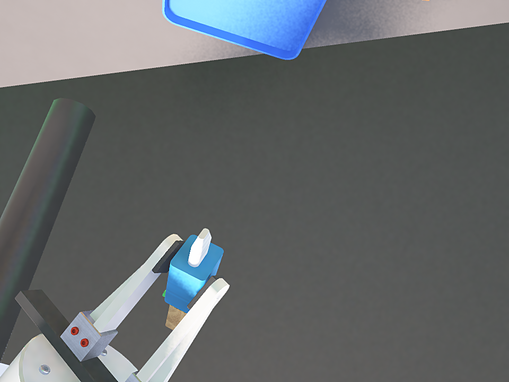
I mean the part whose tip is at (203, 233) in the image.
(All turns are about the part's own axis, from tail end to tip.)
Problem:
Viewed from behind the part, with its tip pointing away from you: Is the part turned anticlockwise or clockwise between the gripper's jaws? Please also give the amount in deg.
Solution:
17.9° clockwise

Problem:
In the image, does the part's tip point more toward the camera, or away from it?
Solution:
toward

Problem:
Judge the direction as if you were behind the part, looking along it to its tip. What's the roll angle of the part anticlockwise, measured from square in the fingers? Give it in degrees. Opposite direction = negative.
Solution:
-17.9
